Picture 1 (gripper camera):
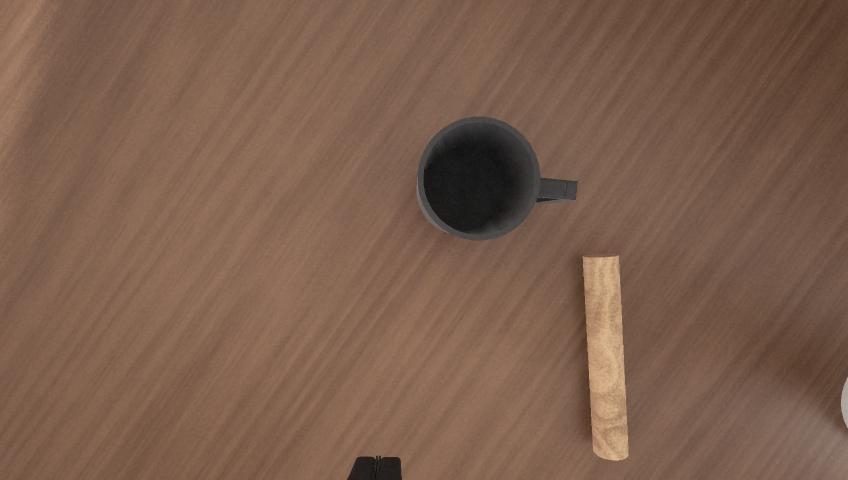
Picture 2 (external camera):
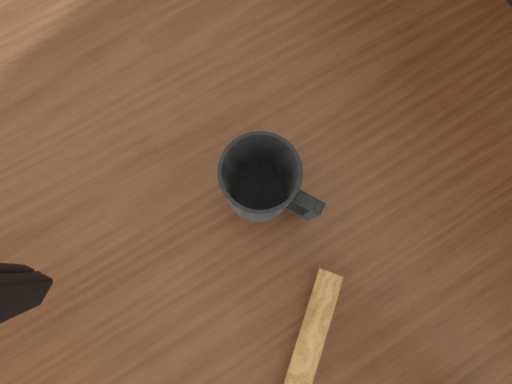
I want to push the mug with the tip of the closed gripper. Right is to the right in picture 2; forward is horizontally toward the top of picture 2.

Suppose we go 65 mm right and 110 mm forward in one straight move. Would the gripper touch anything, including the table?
No.
